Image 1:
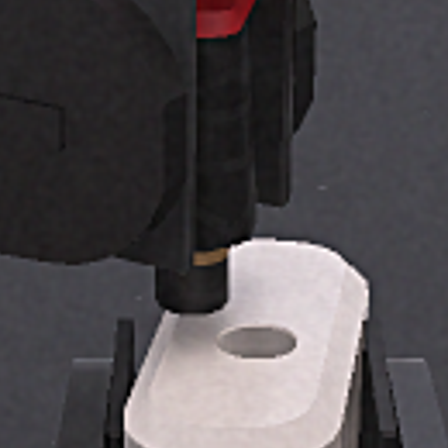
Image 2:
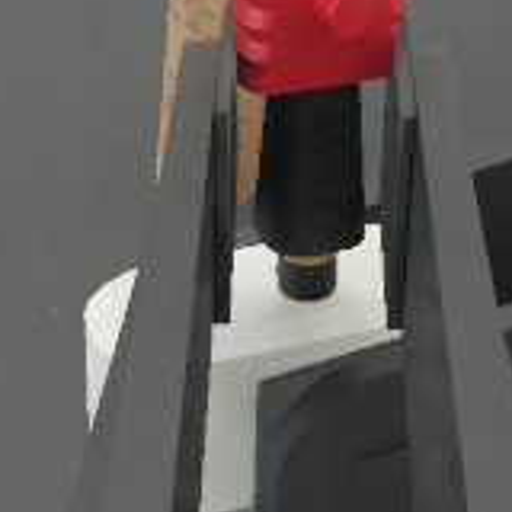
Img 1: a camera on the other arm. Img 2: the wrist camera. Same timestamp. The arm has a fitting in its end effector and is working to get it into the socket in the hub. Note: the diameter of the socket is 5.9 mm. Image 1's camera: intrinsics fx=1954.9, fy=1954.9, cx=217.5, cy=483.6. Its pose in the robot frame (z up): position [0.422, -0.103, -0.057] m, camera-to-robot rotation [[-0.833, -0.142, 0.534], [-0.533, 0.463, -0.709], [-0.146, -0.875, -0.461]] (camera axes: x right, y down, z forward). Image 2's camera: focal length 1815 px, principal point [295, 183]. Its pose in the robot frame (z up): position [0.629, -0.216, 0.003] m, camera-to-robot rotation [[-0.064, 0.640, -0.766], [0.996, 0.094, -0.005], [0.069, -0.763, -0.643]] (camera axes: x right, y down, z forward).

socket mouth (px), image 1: [257, 340]
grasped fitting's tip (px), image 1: [192, 300]
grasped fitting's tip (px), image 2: [306, 286]
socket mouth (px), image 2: [305, 269]
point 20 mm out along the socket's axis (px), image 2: [311, 87]
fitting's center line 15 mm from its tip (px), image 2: [311, 146]
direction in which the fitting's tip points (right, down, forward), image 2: [-0.03, 0.86, 0.51]
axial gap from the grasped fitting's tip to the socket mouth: 2.1 mm
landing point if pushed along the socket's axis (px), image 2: [306, 303]
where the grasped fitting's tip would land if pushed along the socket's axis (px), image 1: [192, 325]

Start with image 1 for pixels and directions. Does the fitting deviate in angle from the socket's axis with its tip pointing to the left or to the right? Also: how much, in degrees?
1° left

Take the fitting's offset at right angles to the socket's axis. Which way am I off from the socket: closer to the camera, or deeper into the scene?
Deeper into the scene.

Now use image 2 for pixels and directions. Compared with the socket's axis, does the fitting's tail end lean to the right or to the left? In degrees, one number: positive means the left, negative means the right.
0

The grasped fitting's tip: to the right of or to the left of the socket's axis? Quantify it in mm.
0.2 mm right

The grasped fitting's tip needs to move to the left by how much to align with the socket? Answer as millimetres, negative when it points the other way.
0.2
